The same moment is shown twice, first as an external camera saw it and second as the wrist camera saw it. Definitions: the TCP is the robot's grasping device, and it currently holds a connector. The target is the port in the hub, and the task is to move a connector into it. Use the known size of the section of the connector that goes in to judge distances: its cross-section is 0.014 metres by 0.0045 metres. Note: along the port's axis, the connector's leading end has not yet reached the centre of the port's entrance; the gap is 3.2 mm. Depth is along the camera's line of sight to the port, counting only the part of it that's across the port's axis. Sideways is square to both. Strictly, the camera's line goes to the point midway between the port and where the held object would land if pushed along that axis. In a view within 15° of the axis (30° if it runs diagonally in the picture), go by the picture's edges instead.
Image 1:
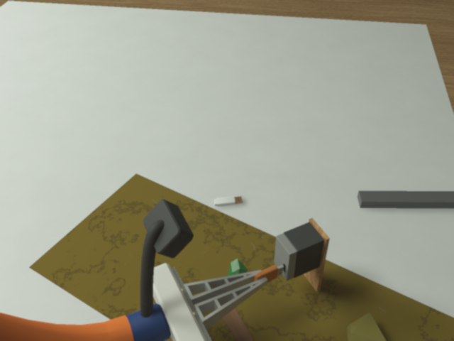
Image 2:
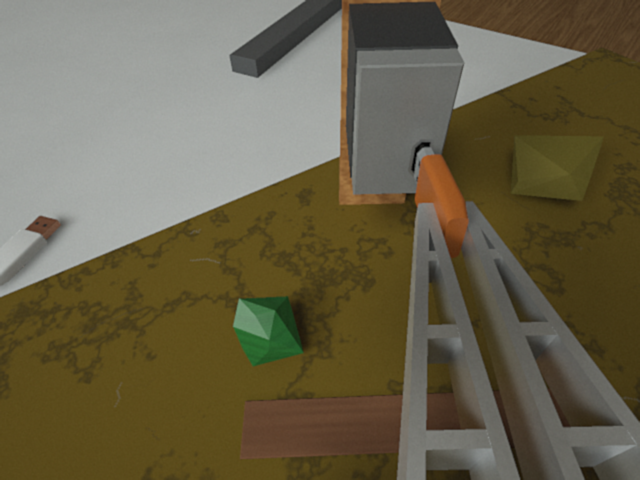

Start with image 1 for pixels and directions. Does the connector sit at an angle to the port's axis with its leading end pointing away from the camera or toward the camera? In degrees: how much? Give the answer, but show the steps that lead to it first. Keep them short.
If it were straight, the connector would be seen about 70° from end-on
It's seen about 64° from end-on
Its tail end leans 70 - 64 = 6° toward the camera, so its leading end points away from the camera
Answer: away, 6°
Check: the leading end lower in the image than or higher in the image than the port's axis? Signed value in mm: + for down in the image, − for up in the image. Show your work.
Leading end at (282, 268), port at (284, 268)
Gap along the axis ≈ 3.2 mm
Pushed straight in, it lands at (284, 268)
Its miss has a component of 0.0 px up in the image
Scale that way ≈ 0.84 px/mm
Offset = 0.0 / 0.84 = 0.0 mm
Answer: 0.0
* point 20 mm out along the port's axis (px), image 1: (270, 274)
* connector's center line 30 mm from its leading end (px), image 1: (261, 277)
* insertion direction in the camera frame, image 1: [0.90, -0.31, 0.32]
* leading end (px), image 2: (421, 164)
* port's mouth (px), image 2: (420, 158)
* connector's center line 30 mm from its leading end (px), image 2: (445, 219)
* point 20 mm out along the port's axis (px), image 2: (430, 196)
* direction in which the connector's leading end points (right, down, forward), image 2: [-0.07, -0.69, 0.72]
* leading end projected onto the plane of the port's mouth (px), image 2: (420, 158)
